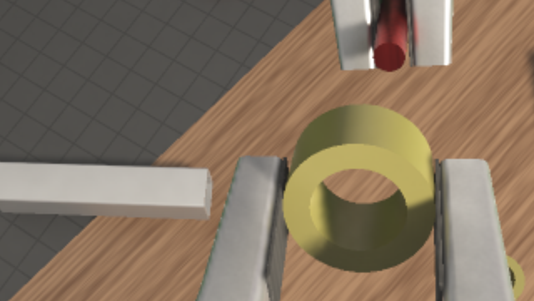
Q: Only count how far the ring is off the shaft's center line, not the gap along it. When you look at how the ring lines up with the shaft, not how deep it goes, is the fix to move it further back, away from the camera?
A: No
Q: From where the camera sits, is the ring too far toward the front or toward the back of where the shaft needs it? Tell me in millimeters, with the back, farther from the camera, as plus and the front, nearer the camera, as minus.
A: +6 mm
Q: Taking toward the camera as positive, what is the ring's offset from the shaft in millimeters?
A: -6 mm
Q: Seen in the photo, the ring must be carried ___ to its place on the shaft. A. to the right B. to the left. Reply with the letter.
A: A
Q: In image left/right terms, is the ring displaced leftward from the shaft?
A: Yes
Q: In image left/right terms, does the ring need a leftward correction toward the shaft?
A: No
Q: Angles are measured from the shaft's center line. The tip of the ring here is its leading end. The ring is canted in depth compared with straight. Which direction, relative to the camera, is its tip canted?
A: Away from the camera
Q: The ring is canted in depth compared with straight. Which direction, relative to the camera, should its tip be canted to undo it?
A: Toward the camera
